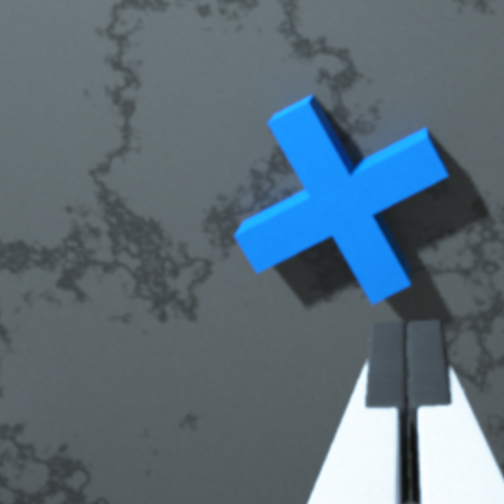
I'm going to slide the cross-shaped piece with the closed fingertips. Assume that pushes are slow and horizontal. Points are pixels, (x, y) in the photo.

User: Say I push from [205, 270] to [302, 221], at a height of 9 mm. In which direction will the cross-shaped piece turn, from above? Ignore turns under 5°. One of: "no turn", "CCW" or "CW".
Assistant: no turn
